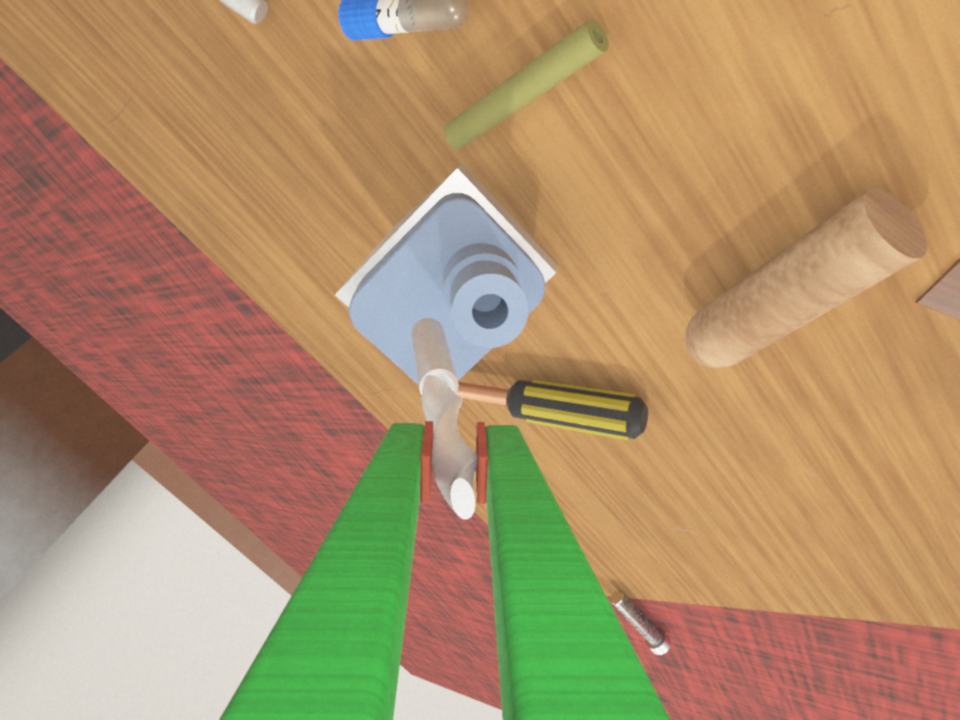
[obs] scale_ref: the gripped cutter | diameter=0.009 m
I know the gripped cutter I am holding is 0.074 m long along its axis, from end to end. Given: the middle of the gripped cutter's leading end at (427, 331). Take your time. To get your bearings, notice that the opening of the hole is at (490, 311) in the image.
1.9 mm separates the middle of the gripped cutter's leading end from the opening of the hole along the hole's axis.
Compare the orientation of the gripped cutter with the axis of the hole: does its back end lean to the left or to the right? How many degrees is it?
Right, 4°
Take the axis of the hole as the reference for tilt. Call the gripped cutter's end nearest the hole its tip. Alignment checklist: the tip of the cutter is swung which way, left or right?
left
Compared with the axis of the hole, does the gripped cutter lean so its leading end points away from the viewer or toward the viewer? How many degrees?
Toward, 6°
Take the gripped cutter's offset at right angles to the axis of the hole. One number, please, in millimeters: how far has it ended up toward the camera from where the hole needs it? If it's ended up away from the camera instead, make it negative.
-3 mm
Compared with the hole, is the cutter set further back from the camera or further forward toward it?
Further back
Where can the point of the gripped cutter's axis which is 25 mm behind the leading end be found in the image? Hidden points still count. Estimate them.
(436, 372)
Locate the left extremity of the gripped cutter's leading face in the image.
(414, 333)
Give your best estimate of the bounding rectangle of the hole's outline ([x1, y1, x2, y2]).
[472, 293, 508, 328]
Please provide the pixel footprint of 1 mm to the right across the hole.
3.6
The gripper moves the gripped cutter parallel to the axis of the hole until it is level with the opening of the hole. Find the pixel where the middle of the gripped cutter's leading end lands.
(427, 329)
